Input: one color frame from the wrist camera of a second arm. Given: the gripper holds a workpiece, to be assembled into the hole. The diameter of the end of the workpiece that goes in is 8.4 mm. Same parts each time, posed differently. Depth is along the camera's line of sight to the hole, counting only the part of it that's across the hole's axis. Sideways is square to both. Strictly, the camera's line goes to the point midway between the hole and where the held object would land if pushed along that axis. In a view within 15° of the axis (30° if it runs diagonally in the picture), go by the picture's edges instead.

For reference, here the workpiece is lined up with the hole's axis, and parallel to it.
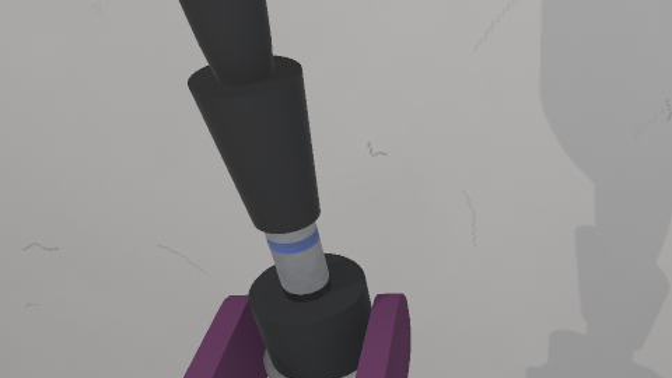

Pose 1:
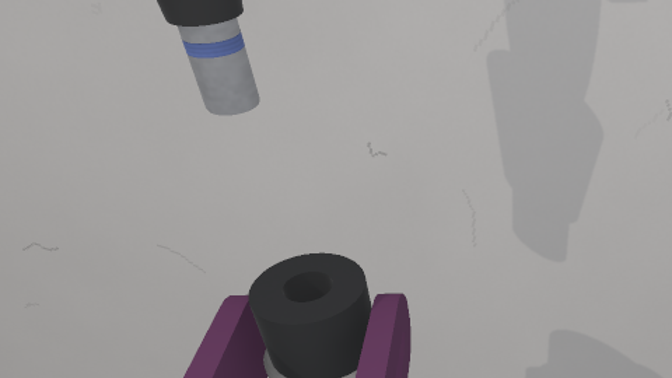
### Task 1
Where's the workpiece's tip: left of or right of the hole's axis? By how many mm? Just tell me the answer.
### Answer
left, 3 mm

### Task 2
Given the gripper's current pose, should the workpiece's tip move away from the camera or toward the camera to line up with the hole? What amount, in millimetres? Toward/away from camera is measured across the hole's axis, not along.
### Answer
toward, 12 mm

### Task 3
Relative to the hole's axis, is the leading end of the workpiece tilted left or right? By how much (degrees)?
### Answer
0 degrees

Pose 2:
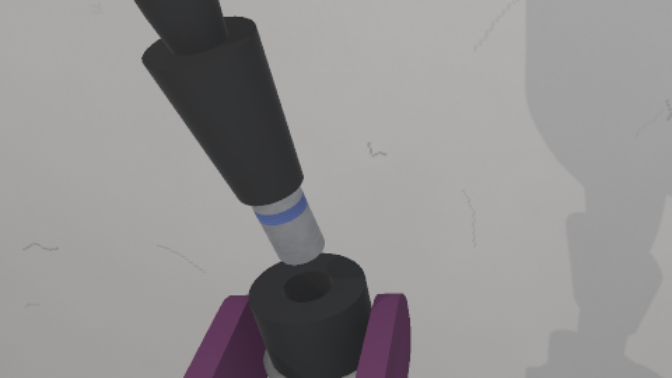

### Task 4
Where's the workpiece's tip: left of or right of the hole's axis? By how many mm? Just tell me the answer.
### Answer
right, 1 mm

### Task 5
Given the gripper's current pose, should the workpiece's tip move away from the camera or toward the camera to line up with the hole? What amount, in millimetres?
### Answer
toward, 2 mm

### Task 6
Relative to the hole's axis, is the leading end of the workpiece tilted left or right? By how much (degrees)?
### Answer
right, 9 degrees

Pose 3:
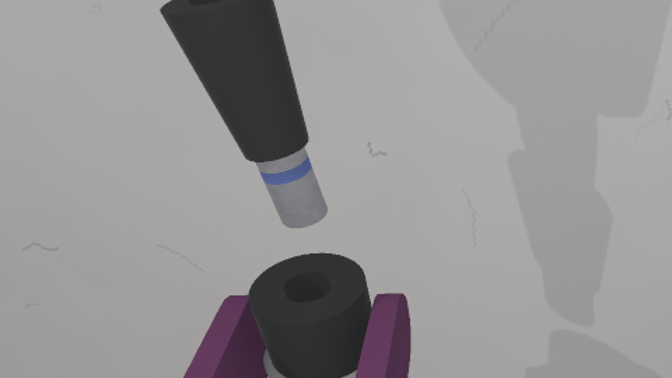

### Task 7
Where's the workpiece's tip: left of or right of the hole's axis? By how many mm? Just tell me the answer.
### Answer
right, 3 mm

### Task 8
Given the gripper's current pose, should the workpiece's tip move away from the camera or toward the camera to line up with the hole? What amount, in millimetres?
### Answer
toward, 8 mm

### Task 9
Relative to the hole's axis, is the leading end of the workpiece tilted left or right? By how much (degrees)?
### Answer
right, 7 degrees

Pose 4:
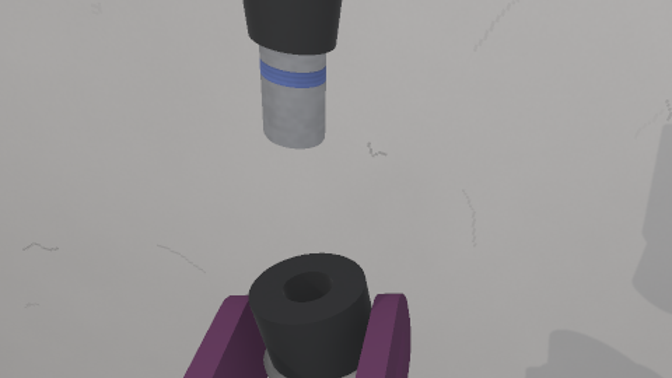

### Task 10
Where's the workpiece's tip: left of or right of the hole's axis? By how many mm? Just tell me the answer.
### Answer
right, 4 mm

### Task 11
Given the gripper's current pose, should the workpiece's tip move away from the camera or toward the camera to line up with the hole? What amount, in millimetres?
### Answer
away, 5 mm

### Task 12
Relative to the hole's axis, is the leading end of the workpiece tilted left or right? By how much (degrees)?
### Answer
left, 12 degrees

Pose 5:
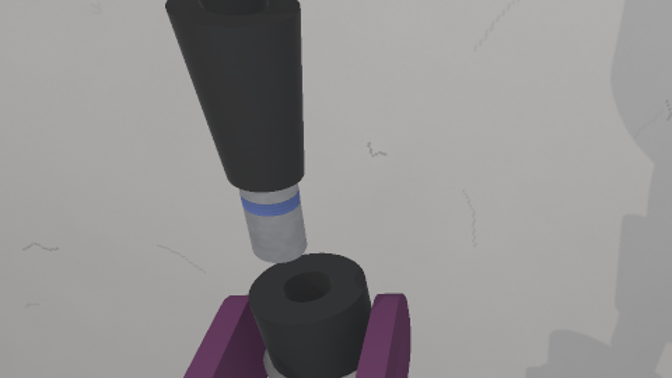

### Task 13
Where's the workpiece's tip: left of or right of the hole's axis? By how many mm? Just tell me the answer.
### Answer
left, 2 mm

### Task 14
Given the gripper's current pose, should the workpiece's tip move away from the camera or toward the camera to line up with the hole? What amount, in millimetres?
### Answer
away, 5 mm

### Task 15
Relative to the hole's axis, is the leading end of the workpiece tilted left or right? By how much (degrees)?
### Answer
left, 5 degrees

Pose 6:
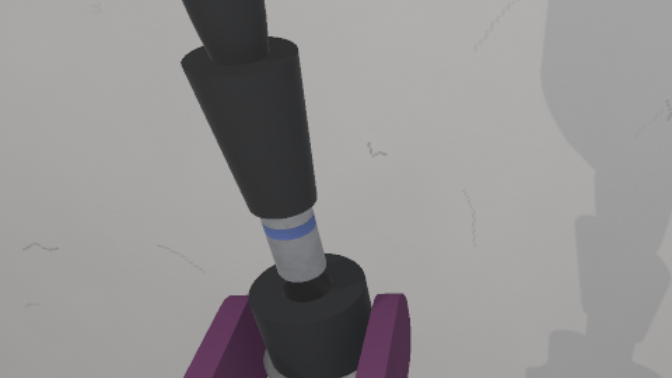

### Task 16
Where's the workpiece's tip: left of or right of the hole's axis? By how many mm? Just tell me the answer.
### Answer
0 mm

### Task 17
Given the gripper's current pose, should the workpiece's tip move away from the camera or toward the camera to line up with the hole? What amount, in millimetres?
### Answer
0 mm

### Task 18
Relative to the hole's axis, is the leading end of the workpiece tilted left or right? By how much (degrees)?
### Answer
0 degrees

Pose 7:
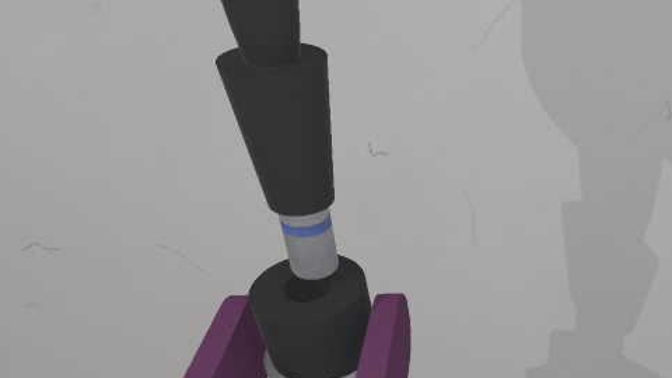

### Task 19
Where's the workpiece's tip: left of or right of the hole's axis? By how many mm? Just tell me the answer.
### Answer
right, 2 mm

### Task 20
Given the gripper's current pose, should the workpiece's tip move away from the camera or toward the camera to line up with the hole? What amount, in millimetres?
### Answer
toward, 2 mm

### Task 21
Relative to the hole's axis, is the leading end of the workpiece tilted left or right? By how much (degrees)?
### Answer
left, 3 degrees
